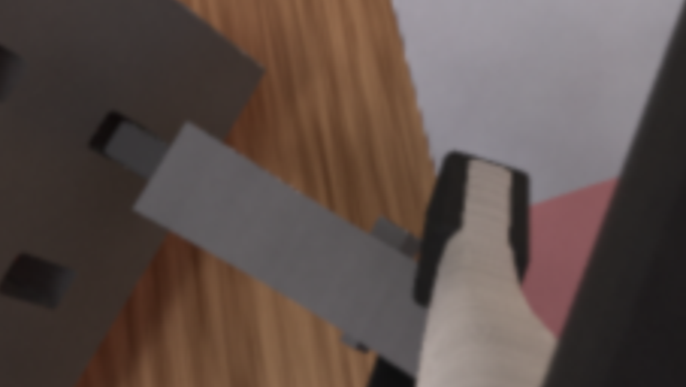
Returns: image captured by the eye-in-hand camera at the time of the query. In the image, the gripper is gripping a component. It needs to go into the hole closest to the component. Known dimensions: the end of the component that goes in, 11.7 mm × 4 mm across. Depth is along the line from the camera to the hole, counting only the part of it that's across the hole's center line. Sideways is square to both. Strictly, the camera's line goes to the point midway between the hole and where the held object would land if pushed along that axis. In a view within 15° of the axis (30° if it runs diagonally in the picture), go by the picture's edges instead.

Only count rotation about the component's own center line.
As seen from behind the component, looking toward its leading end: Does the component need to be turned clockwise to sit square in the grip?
no

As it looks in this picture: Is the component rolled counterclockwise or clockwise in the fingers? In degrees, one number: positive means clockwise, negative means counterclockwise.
30

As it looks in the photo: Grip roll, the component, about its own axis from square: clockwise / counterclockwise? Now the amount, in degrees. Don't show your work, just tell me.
clockwise, 30 deg

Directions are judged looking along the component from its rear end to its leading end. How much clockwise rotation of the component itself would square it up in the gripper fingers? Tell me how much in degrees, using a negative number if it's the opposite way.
-30
